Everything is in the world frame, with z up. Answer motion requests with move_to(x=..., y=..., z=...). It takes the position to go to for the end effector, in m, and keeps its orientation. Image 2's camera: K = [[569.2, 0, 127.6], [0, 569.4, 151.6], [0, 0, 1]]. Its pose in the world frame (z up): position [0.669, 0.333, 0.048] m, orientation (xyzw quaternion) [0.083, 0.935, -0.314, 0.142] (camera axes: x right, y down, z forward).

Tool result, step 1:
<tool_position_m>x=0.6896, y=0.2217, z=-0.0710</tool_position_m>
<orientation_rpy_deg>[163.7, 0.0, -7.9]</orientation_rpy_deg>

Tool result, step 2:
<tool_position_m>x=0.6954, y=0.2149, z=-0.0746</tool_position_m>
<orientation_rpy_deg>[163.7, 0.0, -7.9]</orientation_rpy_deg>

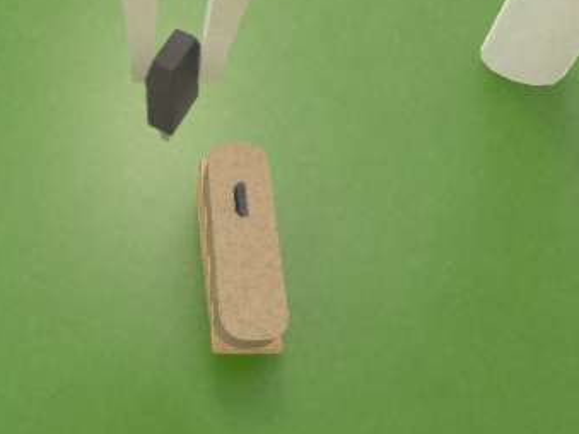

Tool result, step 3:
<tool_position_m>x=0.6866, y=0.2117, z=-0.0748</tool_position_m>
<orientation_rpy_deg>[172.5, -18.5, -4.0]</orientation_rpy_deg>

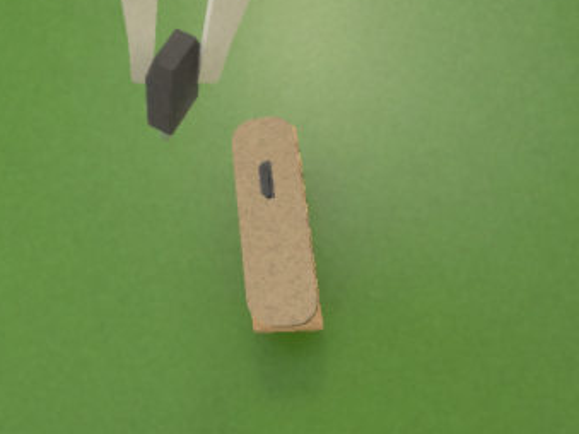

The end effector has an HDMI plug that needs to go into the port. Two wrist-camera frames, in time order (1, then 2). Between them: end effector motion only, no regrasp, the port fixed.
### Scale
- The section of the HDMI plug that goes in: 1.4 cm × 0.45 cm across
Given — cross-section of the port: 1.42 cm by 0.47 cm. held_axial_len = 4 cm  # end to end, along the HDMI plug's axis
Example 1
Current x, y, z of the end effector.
x=0.6866, y=0.2117, z=-0.0748

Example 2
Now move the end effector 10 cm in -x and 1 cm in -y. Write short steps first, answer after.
Now at x=0.6866, y=0.2117, z=-0.0748
Move by x=-0.1000, y=-0.0100, z=0.0000
x: 0.6866 - 0.1000 = 0.5866
y: 0.2117 - 0.0100 = 0.2017
z: -0.0748 + 0.0000 = -0.0748
Answer: move_to(x=0.5866, y=0.2017, z=-0.0748)
